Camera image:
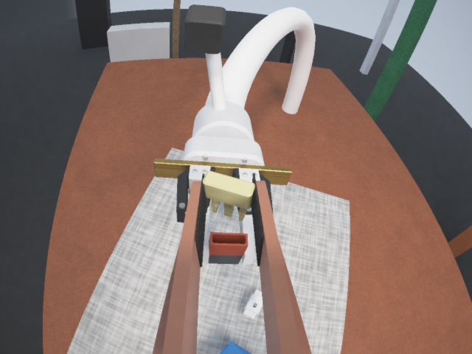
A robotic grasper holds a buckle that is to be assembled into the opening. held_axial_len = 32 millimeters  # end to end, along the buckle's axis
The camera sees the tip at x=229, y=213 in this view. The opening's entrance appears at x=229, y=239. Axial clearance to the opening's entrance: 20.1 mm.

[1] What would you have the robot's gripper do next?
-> Tilt the buckle's rear end 6.4° right and 4.7° away from the camera, pivoting on its tip. Twist it 19.3° counterclockwise, as seen from its rear end. Shift the buckle 0.004 m right and 0.006 m towards the camera. Then slide it straight in.
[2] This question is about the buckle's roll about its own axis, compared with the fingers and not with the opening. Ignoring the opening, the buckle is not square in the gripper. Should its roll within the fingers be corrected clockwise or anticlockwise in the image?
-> Anticlockwise
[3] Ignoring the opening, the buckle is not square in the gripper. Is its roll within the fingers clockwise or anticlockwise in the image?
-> Clockwise
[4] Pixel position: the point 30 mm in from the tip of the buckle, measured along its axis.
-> x=228, y=184
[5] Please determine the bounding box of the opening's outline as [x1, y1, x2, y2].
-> [212, 234, 245, 243]
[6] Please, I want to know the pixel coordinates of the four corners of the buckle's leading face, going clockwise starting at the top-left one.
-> x=215, y=205, x=245, y=213, x=242, y=221, x=212, y=212
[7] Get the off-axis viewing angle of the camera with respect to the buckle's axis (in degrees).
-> 25.5°
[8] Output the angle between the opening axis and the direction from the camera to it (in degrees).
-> 23.5°
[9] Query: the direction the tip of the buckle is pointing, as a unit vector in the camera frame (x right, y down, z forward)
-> [-0.02, 0.55, 0.83]
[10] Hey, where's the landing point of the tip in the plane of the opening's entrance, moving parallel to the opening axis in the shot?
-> x=225, y=228
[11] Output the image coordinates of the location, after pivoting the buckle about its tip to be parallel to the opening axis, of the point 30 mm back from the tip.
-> x=237, y=181
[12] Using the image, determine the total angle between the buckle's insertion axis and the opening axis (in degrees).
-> 7.9°
